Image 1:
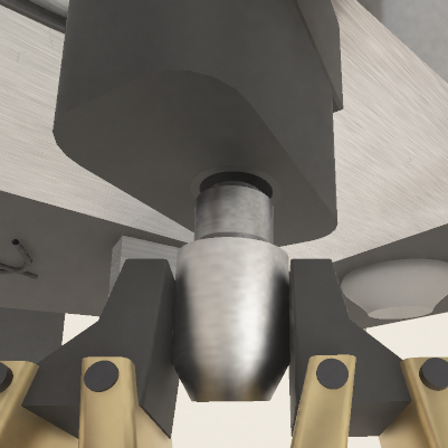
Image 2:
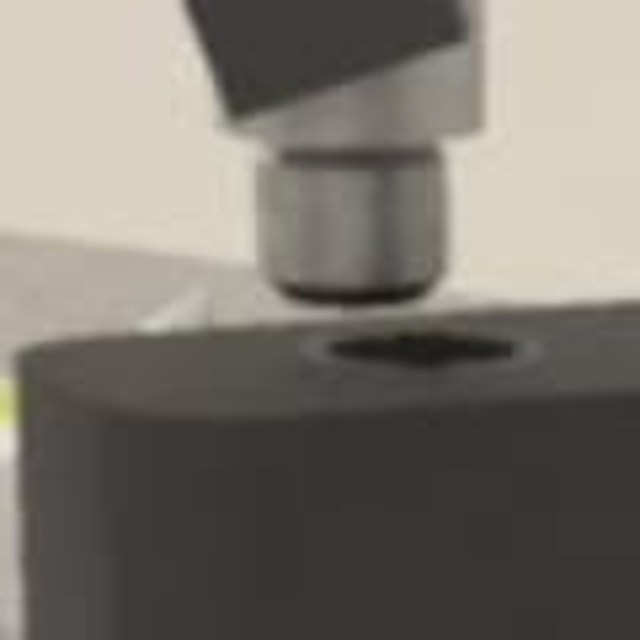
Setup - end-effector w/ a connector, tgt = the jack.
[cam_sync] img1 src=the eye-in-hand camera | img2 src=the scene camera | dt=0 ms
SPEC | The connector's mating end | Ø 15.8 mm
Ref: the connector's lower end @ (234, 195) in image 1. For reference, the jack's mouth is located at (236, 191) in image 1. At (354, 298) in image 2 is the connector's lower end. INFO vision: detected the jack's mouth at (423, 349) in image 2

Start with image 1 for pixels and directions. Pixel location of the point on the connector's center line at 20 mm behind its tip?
(233, 288)
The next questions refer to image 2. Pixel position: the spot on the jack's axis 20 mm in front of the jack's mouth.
(418, 103)
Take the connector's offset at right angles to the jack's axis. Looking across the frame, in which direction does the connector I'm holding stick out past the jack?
To the left.
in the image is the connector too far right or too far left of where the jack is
too far left
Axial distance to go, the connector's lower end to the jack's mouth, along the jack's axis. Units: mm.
4.0 mm
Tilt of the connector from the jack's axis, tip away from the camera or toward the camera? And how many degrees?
0 degrees
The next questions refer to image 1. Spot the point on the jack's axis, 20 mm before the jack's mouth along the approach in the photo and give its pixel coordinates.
(235, 277)
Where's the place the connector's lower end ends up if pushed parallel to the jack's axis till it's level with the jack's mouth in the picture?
(235, 178)
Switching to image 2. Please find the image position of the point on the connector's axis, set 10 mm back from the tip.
(351, 175)
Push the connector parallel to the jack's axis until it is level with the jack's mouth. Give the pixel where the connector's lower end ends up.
(355, 347)
